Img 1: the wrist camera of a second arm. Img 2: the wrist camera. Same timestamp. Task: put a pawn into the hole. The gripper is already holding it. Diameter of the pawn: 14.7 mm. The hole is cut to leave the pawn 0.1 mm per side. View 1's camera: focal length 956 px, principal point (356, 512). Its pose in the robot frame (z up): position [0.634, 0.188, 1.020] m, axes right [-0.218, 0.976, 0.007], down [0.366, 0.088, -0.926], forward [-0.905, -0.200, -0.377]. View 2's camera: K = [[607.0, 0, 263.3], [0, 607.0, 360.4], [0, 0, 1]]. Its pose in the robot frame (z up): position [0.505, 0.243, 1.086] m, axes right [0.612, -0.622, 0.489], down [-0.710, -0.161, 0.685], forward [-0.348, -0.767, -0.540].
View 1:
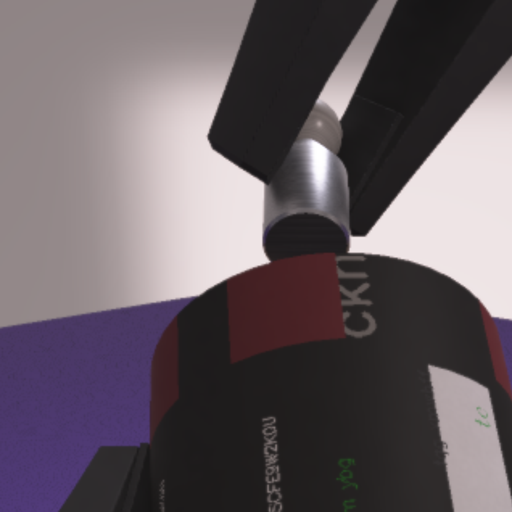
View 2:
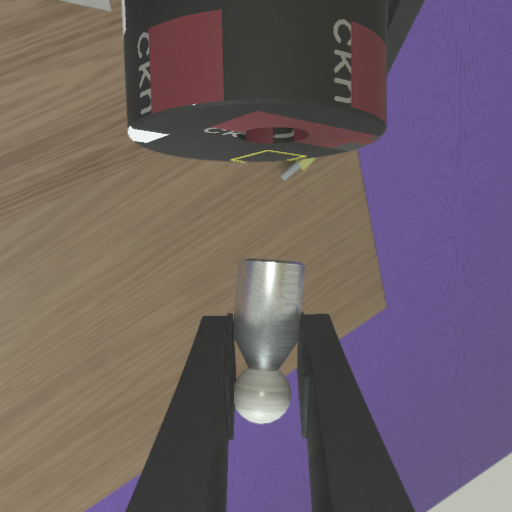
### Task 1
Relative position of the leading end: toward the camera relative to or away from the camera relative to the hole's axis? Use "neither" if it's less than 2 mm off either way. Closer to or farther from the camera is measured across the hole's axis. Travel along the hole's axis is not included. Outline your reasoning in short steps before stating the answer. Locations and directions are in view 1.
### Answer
View 1: leading end at (306, 245), hole at (320, 361)
View 2: leading end at (271, 260), hole at (273, 135)
Let g be the gap along the axis, d the offset away from view 1's camera, and s the offset to the right in view 1
s ≈ -0.3 mm
In view 1 it looks 19.1 mm out along the axis: 0.78 g - 0.63 d = 19.1
In view 2 it looks 25.5 mm out along the axis: 0.98 g + 0.15 d - 0.15 s = 25.5
Solving: g = 25.7 mm, d = 1.5 mm
Answer: neither

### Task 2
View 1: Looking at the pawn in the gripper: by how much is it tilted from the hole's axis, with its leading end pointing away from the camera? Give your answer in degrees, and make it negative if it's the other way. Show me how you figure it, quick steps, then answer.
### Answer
Leading end at (306, 245)
30 mm back along its center line: (306, 132)
If it were straight, that would be at (293, 126)
The difference has a component of 7.7 px away from the camera
At about 4.63 px/mm, that's 7.7 / 4.63 = 1.7 mm
Its tail end leans asin(1.7 / 30) = 3° that way, so its leading end points toward the camera
Answer: -3

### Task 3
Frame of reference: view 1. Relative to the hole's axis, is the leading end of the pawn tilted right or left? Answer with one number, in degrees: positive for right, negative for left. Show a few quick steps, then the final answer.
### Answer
Leading end at (306, 245)
30 mm back along its center line: (306, 132)
If it were straight, that would be at (293, 126)
The difference has a component of 11.6 px right
At about 5.48 px/mm, that's 11.6 / 5.48 = 2.1 mm
Its tail end leans asin(2.1 / 30) = 4° that way, so its leading end points left
Answer: -4

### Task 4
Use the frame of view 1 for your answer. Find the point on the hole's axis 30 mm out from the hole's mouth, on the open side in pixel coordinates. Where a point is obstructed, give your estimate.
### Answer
(305, 220)

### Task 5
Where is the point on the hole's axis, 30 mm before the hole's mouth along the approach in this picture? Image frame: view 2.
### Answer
(275, 280)

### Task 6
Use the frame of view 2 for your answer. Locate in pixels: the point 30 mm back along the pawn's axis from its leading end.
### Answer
(261, 396)

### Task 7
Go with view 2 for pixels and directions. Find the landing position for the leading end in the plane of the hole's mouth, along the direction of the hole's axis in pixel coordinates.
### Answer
(269, 137)

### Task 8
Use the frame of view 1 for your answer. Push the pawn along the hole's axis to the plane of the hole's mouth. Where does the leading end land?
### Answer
(319, 368)
